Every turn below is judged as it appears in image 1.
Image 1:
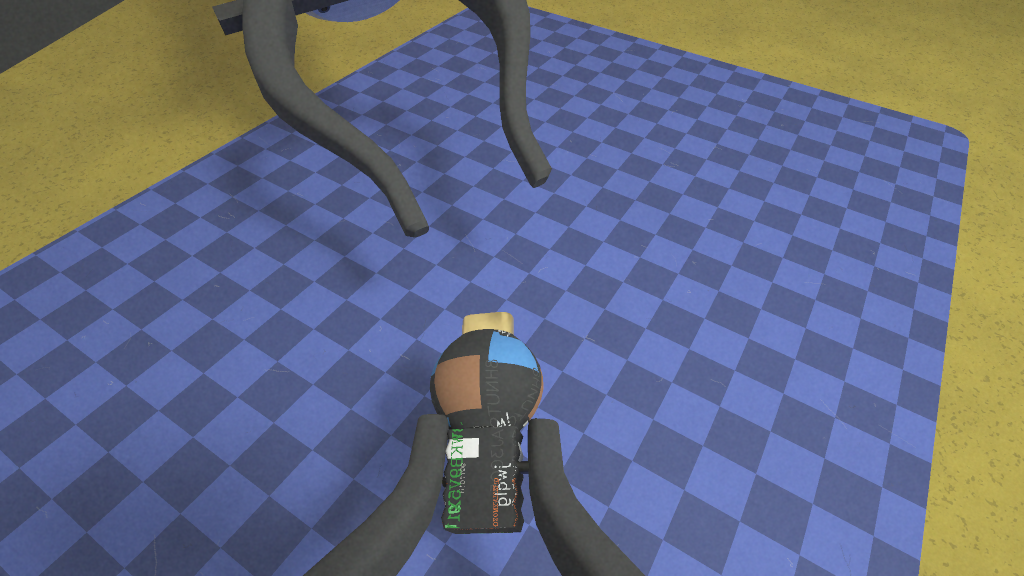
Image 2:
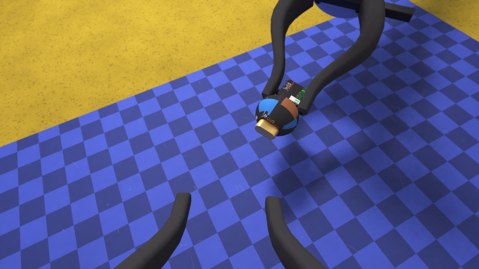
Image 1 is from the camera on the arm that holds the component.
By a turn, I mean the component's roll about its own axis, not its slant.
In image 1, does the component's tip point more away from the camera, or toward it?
away

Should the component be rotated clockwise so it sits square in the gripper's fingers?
yes

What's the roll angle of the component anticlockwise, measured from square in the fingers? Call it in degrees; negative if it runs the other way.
+14.3
